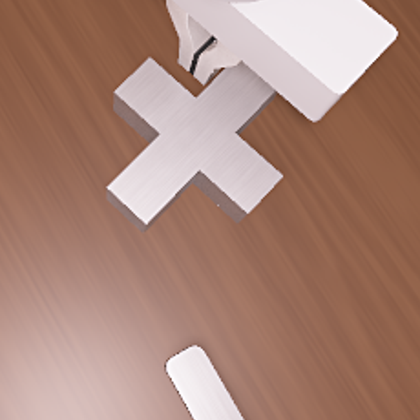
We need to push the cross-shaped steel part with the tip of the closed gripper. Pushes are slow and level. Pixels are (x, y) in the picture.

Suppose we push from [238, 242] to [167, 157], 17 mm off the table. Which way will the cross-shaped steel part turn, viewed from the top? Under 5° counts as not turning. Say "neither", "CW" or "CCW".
CW
